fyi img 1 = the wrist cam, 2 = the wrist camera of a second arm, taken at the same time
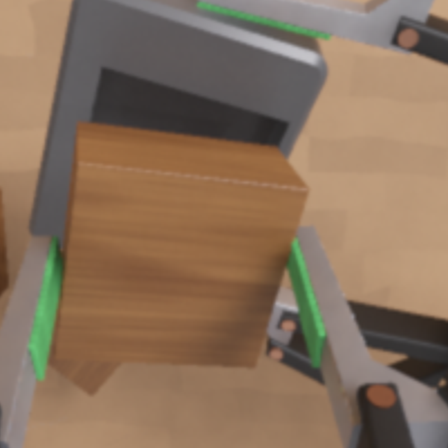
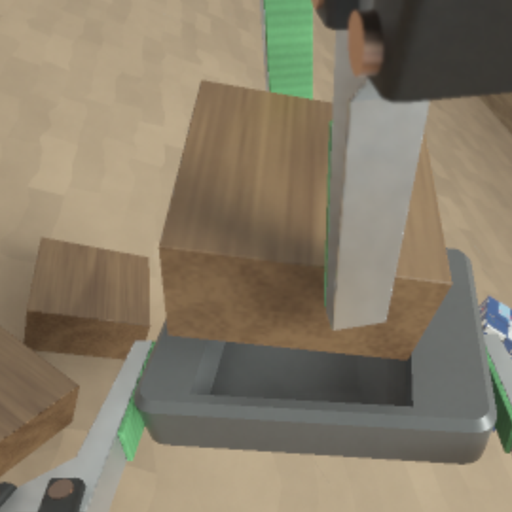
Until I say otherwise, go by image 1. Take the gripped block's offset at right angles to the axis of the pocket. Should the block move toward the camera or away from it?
toward

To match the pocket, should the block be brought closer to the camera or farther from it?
Closer

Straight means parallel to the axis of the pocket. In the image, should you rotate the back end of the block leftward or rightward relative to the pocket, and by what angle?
Leftward, 10°

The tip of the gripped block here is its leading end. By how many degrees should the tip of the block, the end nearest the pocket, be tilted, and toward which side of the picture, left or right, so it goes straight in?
10° to the right

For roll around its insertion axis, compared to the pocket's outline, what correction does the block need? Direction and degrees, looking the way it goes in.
Clockwise 6°

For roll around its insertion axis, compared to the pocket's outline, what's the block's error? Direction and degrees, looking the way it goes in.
Counterclockwise 6°

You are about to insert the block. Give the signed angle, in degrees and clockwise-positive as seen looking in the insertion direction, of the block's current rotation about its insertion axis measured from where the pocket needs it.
-6°

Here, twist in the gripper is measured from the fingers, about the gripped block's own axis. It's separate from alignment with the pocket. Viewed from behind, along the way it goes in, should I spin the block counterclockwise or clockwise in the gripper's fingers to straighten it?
counterclockwise

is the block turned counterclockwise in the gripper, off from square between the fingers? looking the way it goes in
no

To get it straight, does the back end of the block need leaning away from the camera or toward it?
Away from the camera

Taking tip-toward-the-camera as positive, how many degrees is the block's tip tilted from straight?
-11 degrees

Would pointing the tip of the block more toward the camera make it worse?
No
